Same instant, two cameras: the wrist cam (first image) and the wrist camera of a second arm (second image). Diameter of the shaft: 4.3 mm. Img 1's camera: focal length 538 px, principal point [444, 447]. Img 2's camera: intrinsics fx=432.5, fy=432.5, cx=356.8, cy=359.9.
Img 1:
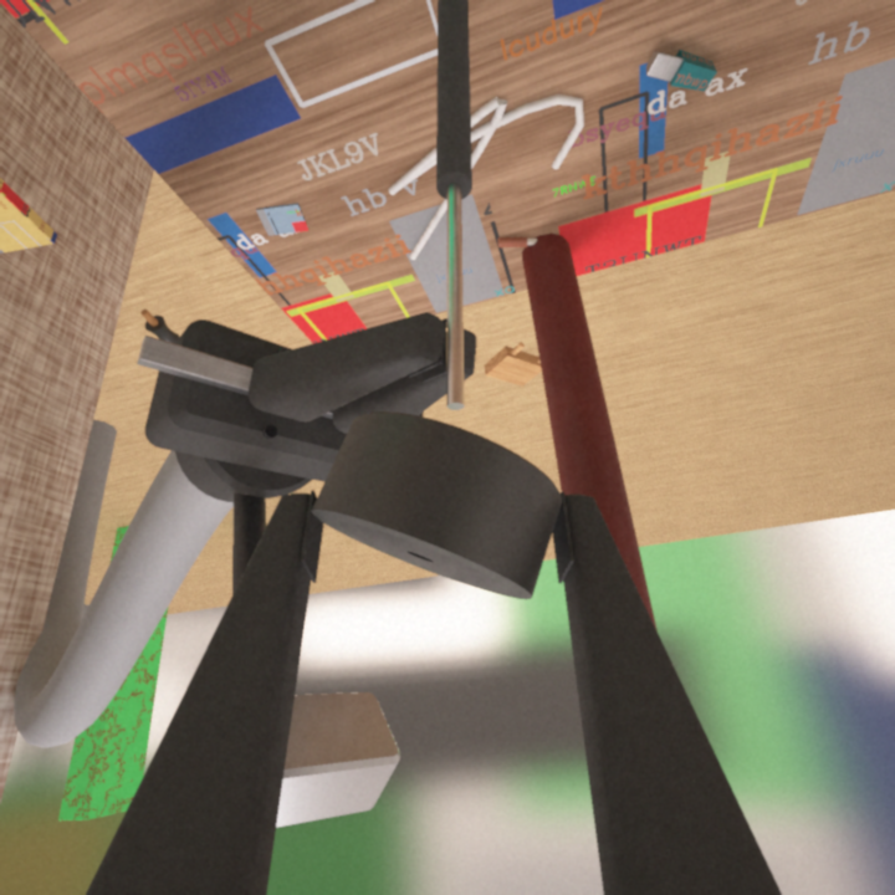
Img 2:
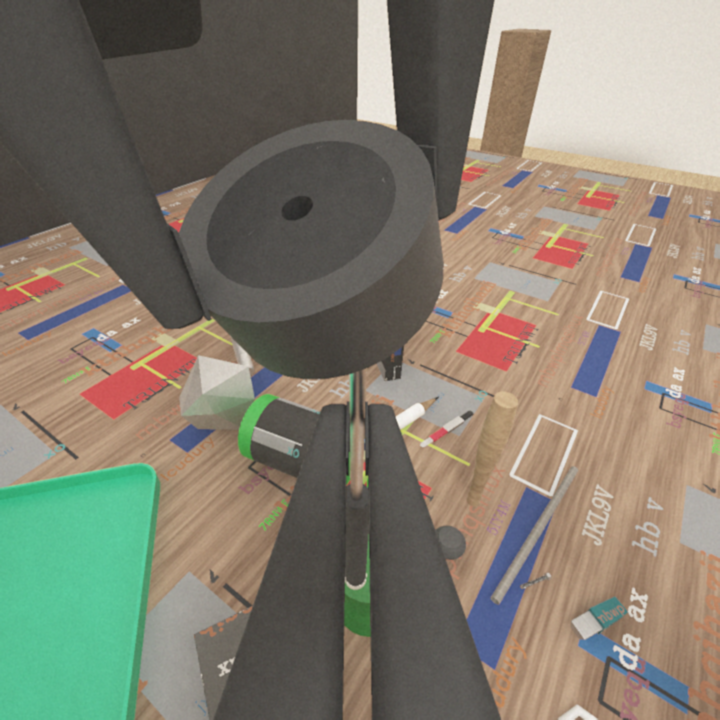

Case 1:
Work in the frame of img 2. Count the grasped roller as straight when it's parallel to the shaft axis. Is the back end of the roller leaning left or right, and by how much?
Left, 15°
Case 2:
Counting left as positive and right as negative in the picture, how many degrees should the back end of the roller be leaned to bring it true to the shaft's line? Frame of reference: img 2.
-15°
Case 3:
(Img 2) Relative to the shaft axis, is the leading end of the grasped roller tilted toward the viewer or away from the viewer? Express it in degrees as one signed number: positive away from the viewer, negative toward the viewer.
14
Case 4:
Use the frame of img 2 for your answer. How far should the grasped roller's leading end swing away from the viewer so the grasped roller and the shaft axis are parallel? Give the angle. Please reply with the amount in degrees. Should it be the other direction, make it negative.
-14
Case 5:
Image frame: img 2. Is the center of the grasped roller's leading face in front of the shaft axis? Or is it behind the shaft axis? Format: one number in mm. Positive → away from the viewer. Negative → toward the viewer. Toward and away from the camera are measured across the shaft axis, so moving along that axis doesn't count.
7
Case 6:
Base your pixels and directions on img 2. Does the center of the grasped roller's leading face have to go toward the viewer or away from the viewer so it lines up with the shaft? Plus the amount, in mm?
toward, 7 mm
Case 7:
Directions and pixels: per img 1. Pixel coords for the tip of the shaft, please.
[455, 406]
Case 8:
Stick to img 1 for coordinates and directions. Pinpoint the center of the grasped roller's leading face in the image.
[455, 465]
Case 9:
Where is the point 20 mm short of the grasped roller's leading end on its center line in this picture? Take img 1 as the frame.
[422, 551]
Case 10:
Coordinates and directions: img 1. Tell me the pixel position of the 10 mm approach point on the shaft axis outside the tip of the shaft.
[455, 444]
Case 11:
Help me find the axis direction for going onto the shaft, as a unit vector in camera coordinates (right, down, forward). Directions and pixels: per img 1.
[0.00, -0.94, 0.35]
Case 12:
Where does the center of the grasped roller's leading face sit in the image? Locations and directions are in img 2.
[332, 282]
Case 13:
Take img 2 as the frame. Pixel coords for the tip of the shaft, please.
[357, 361]
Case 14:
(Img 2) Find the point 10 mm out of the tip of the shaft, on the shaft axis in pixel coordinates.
[358, 330]
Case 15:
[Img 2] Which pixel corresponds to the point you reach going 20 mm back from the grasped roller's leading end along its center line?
[299, 213]
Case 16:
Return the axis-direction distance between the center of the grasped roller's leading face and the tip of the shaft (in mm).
18 mm
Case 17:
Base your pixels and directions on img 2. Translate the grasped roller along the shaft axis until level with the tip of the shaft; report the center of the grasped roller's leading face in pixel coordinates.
[335, 341]
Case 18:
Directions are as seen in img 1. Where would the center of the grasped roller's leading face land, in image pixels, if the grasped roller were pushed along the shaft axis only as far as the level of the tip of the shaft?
[454, 390]
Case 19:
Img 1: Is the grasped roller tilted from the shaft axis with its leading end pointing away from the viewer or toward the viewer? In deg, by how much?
toward, 1 deg
